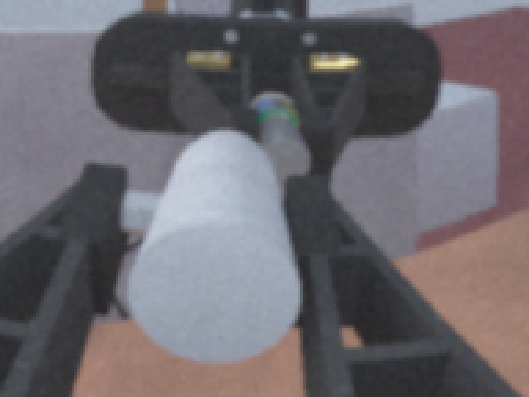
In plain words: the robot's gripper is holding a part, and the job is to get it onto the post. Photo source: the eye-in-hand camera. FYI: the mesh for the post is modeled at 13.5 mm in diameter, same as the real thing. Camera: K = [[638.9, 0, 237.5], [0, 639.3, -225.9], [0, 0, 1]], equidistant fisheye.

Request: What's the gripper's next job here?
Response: Move the part 15.6 mm right and 3.9 mm toward the bottom of the picture. Then push it straight on.
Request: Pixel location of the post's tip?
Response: [285, 162]
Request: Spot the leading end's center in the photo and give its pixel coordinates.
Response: [225, 168]
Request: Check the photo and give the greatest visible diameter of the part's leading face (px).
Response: 81 px
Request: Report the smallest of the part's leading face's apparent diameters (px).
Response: 74 px
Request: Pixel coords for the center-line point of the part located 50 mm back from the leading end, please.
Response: [219, 239]
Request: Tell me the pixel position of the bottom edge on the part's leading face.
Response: [225, 204]
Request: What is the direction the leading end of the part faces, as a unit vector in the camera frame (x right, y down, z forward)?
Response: [0.00, 0.36, 0.93]
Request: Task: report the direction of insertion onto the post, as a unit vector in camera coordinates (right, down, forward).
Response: [0.00, 0.36, 0.93]
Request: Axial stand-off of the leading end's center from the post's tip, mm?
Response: Unclear from nearly end-on: roughly 12 to 32 mm. A side view would settle it.
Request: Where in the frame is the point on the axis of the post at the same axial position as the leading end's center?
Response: [291, 182]
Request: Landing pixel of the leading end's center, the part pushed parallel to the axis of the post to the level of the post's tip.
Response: [227, 149]
